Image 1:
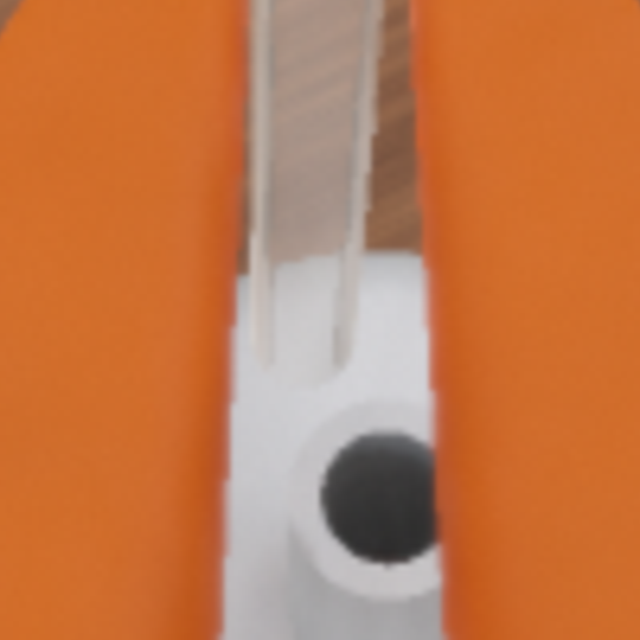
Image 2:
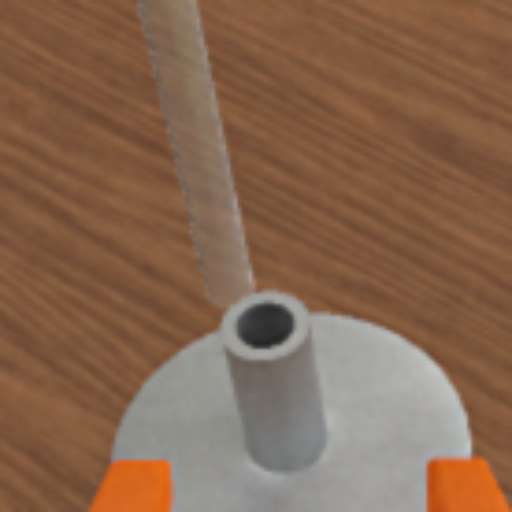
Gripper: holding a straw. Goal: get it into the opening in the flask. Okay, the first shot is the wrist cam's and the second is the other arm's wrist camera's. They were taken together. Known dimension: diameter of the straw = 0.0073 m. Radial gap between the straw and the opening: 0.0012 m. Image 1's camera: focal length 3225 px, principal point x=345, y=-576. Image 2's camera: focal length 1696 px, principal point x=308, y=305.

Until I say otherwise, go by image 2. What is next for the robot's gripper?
Move the straw 4 mm to the right and 7 mm away from the viewer. Then slide it straight in.
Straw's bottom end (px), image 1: x=302, y=335
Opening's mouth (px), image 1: x=387, y=497
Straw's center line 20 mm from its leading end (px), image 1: x=308, y=224
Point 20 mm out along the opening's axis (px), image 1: x=393, y=405
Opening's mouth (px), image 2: x=265, y=325
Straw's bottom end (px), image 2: x=230, y=289
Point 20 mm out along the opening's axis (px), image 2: x=249, y=241
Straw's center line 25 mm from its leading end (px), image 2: x=203, y=169
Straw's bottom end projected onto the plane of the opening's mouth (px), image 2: x=245, y=364
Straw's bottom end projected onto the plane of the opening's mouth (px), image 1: x=302, y=421
